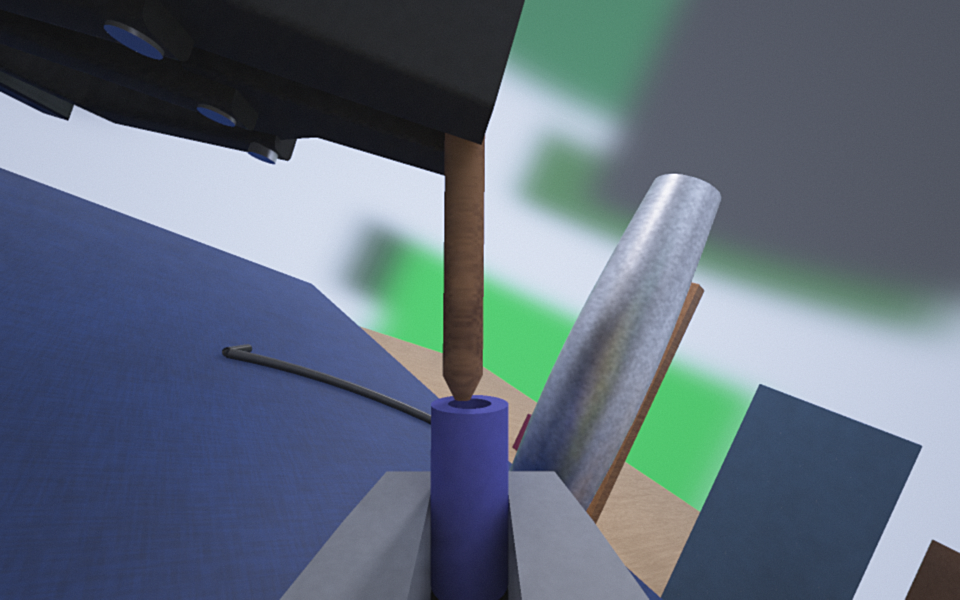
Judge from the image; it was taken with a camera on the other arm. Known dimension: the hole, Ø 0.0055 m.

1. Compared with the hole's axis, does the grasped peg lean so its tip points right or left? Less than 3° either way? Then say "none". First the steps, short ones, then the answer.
Tip at (462, 399)
30 mm back along its center line: (464, 167)
If it were straight, that would be at (462, 168)
The difference has a component of 2.1 px right
At about 7.68 px/mm, that's 2.1 / 7.68 = 0.3 mm
Its rear end leans asin(0.3 / 30) = 1° that way, so its tip points left
Final answer: none
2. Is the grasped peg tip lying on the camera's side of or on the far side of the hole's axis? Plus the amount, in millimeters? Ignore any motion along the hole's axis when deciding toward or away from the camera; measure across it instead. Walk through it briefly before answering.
Tip at (462, 399), hole at (469, 403)
Gap along the axis ≈ 0.2 mm
Pushed straight in, it lands at (462, 400)
Its miss has a component of 3.0 px away from the camera
Scale that way ≈ 1.89 px/mm
Offset = 3.0 / 1.89 = 1.6 mm
Final answer: 1.6 mm to the far side
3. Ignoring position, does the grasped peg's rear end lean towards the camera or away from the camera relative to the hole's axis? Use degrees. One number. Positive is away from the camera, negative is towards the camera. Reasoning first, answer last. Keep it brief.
Tip at (462, 399)
30 mm back along its center line: (464, 167)
If it were straight, that would be at (462, 168)
The difference has a component of 1.3 px towards the camera
At about 2.72 px/mm, that's 1.3 / 2.72 = 0.5 mm
Its rear end leans asin(0.5 / 30) = 1° that way, so its tip points away from the camera
Final answer: -1
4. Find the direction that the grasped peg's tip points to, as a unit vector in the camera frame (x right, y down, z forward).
[-0.01, 1.00, 0.00]
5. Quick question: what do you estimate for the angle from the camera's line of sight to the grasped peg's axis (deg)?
76
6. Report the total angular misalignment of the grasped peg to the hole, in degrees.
1
